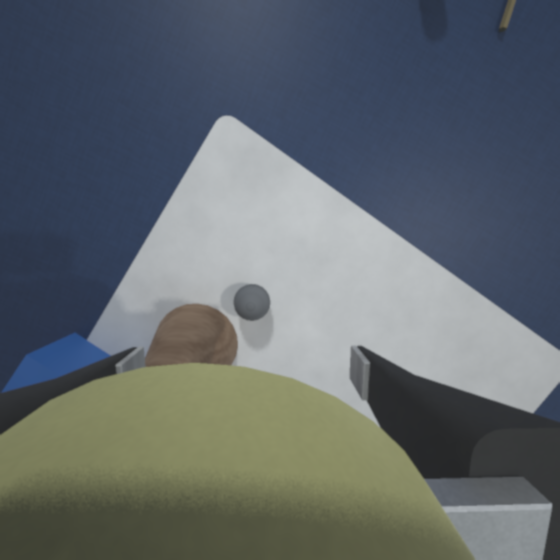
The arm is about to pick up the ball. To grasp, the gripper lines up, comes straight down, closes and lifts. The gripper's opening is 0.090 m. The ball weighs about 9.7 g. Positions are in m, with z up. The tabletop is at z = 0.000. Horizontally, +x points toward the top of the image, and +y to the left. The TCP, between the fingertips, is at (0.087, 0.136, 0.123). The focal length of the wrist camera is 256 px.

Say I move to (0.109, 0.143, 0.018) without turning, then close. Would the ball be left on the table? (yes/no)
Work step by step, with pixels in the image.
Open fingertips: (197, 279) and (305, 279)
Their height above the table: 0.018 m
Way in: clear.
The fingers overlap it by 0.007 m from their tips.
They meet a corner or a slope.
That's too steep for friction to hold.
Answer: yes
